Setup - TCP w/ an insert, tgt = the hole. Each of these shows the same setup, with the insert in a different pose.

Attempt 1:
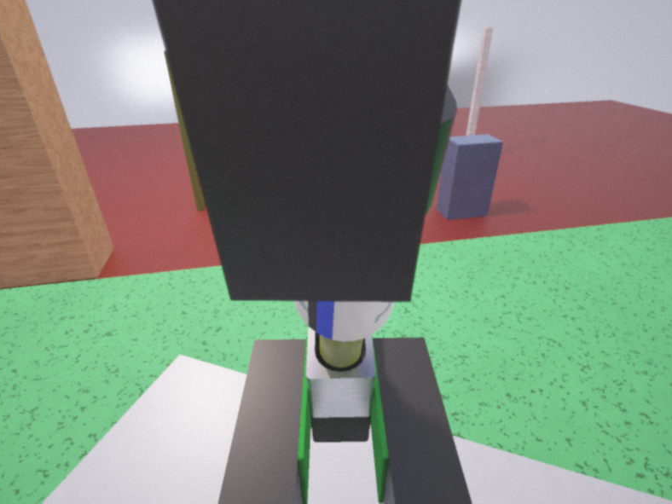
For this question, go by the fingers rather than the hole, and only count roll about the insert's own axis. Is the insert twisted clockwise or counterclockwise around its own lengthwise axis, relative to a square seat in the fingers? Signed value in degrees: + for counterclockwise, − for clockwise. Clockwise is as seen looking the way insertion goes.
0
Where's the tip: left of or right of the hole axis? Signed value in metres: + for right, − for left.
0.0002
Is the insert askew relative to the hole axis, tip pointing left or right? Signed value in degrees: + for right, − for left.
-3
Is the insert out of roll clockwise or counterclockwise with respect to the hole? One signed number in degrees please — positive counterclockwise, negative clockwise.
-2
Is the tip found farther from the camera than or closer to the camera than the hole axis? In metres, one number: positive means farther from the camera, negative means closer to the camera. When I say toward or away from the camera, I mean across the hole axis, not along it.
-0.0013
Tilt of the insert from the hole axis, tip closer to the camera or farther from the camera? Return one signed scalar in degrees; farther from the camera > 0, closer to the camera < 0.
5

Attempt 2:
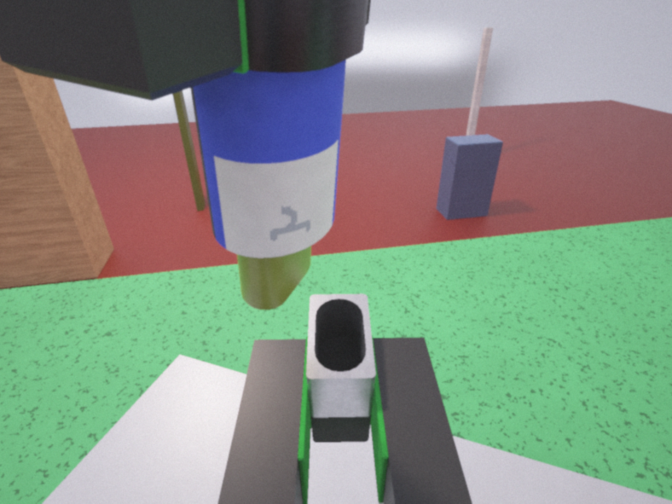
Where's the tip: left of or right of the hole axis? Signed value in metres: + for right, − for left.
-0.0131
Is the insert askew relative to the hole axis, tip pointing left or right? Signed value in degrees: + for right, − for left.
-4
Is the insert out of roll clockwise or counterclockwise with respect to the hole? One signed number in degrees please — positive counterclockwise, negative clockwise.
-24
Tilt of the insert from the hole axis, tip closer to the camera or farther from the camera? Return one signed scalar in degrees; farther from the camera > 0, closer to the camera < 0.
-1

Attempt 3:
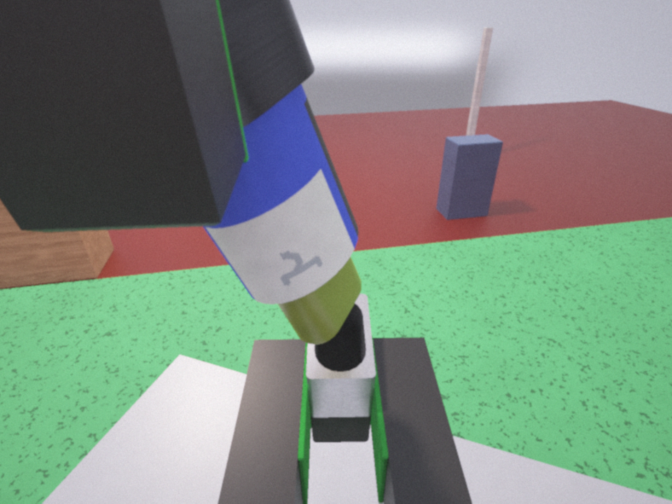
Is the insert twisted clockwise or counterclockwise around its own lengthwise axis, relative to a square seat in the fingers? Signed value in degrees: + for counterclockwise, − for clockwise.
-30
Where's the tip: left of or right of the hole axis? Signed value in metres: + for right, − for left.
-0.0017
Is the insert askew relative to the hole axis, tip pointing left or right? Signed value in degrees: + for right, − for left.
20
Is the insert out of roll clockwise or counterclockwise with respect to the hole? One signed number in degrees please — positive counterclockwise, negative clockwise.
-30
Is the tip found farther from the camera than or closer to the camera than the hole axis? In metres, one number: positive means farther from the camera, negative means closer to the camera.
-0.0048
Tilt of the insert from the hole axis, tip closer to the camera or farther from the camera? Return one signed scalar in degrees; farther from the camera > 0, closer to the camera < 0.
-2

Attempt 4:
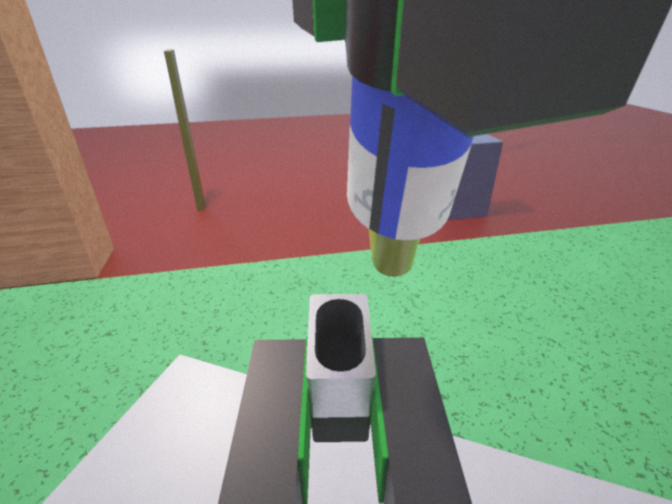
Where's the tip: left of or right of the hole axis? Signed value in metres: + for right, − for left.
0.0108
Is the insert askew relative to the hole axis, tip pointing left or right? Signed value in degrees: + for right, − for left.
-2
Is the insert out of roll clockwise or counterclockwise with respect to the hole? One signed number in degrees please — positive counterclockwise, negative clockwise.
0
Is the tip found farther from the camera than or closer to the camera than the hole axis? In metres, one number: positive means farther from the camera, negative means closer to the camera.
0.0127
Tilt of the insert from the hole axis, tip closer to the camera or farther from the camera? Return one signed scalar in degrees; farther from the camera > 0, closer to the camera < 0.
9

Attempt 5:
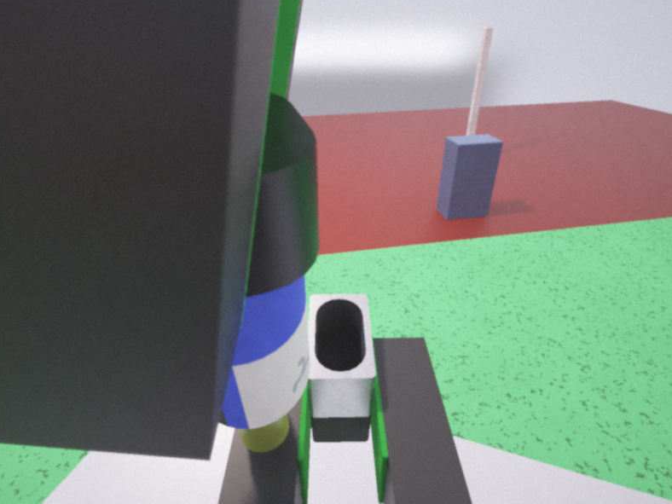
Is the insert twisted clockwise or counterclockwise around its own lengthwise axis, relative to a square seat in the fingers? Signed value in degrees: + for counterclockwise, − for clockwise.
18
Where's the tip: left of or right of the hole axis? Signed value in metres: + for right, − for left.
-0.0191
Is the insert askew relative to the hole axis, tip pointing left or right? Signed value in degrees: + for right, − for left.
-1
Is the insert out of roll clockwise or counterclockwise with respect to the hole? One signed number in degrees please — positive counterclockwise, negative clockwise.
18
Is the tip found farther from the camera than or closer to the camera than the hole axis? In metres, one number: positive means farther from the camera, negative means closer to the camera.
-0.0166
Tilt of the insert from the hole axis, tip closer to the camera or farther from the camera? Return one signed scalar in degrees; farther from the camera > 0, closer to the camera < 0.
-1

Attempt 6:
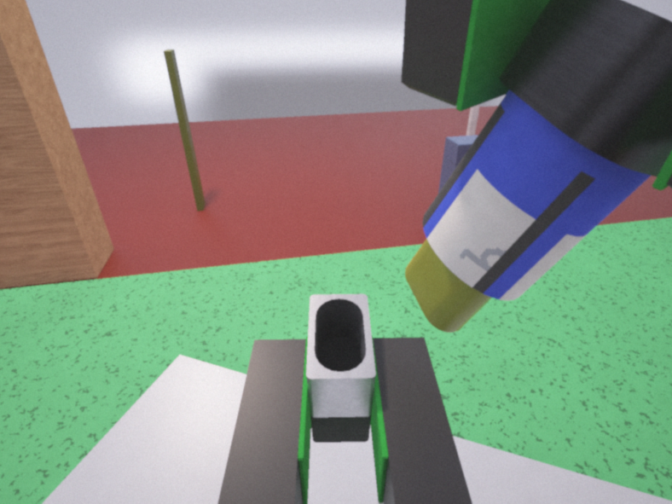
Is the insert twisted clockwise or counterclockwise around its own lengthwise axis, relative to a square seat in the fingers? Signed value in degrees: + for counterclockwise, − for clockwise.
-13
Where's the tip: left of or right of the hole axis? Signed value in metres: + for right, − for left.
0.0202
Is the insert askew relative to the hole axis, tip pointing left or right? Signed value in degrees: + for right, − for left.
-22
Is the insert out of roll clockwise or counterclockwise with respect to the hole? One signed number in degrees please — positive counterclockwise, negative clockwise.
17
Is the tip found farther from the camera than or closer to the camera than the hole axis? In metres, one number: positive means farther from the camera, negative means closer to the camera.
0.0045

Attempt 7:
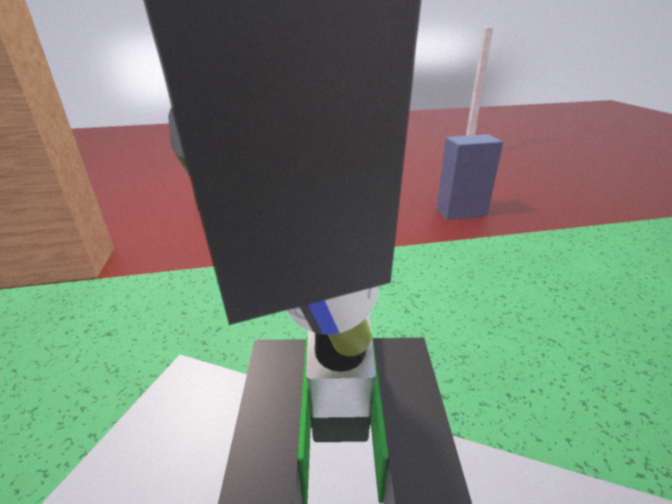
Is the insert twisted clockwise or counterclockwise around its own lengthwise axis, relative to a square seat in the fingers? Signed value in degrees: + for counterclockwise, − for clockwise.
-1
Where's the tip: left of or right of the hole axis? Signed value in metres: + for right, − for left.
0.0013
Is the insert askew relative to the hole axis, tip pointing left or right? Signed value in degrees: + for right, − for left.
14
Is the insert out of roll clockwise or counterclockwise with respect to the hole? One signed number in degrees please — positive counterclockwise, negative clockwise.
19
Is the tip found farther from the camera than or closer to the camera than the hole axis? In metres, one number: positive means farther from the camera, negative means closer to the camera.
0.0015
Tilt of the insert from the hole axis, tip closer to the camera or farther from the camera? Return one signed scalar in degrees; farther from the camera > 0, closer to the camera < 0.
7

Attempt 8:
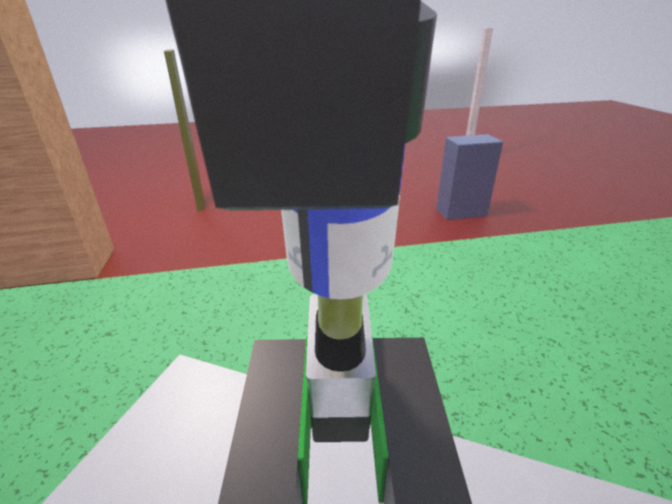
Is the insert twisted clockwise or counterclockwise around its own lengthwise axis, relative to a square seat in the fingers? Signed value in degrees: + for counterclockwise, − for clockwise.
0
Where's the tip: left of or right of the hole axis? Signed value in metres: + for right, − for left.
0.0000
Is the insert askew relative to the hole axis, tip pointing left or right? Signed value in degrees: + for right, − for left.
0
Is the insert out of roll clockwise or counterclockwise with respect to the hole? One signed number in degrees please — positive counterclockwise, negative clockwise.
0
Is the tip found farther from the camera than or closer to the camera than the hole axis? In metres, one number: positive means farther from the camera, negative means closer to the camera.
0.0000
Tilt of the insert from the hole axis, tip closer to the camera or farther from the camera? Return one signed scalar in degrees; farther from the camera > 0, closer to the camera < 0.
0
